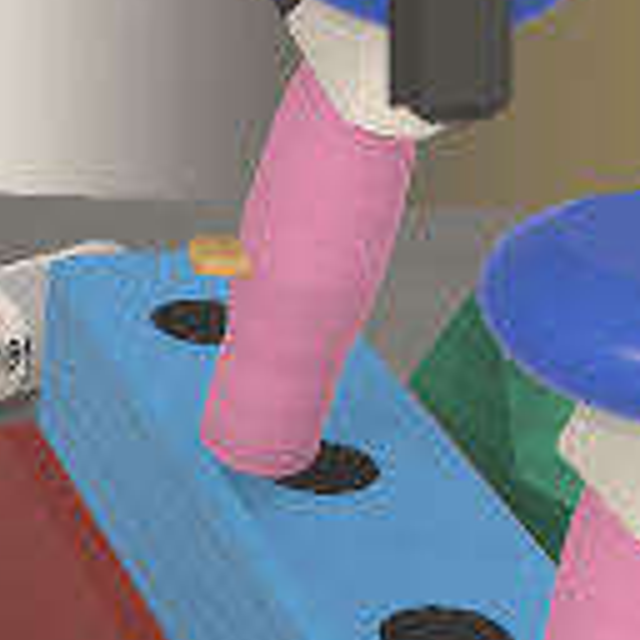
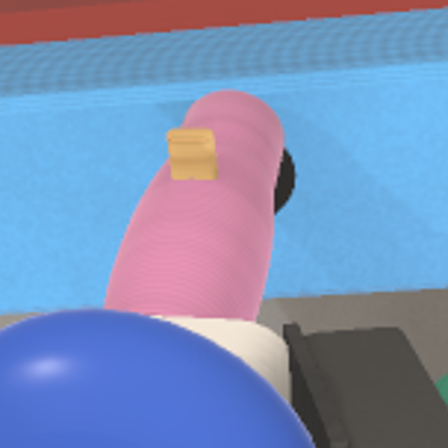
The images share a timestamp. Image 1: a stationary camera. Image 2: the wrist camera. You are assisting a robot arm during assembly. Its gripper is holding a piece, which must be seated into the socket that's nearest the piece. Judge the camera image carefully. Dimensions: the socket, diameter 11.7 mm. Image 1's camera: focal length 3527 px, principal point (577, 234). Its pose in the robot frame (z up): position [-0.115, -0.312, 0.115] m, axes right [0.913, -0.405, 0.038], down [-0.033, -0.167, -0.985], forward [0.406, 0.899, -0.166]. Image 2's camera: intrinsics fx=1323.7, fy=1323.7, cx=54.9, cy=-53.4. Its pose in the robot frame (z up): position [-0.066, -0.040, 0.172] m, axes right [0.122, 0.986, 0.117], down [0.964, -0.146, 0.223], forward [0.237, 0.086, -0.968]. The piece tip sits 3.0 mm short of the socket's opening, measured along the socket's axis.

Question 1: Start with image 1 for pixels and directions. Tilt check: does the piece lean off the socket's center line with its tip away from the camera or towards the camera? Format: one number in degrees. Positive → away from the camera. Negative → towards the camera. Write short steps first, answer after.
If it were straight, the piece would be seen about 65° from end-on
It's seen about 57° from end-on
Its back end leans 65 - 57 = 8° towards the camera, so its tip points away from the camera
Answer: +8
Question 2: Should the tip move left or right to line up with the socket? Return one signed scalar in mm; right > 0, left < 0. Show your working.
Tip at (257, 443), socket at (317, 466)
Gap along the axis ≈ 3.0 mm
Pushed straight in, it lands at (254, 472)
Its miss has a component of 62.3 px left
Scale that way ≈ 10.83 px/mm
Offset = 62.3 / 10.83 = 5.8 mm
Answer: +5.8
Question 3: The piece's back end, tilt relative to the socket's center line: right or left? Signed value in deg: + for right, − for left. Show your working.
Tip at (257, 443)
30 mm back along its center line: (336, 166)
If it were straight, that would be at (288, 137)
The difference has a component of 50.8 px right
At about 11.36 px/mm, that's 50.8 / 11.36 = 4.5 mm
Its back end leans asin(4.5 / 30) = 9° that way, so its tip points left
Answer: +9
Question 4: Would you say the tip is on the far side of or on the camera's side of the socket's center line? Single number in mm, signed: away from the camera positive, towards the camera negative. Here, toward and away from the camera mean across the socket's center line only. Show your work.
Image 1: tip at (257, 443), socket at (317, 466)
Image 2: tip at (233, 134), socket at (242, 176)
Let g be the gap along the axis, d the offset away from image 1's camera, and s the offset to the right in image 1
s ≈ -5.7 mm
In image 1 it looks 1.6 mm out along the axis: 0.91 g + 0.42 d = 1.6
In image 2 it looks -0.5 mm across the axis (right is positive): 0.94 d - 0.35 s = -0.5
Solving: g = 3.0 mm, d = -2.7 mm
Answer: -2.7
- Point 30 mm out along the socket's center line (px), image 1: (350, 165)
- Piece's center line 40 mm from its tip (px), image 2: (159, 369)
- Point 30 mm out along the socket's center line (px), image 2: (254, 316)
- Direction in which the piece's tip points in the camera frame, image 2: [0.27, -0.35, 0.90]
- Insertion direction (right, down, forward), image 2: [0.10, -0.25, 0.96]
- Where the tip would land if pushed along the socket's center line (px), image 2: (232, 123)
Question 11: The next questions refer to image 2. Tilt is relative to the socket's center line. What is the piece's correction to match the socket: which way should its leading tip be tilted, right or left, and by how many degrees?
Left, 11 degrees
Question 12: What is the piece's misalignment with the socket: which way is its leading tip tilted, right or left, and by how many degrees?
Right, 11 degrees
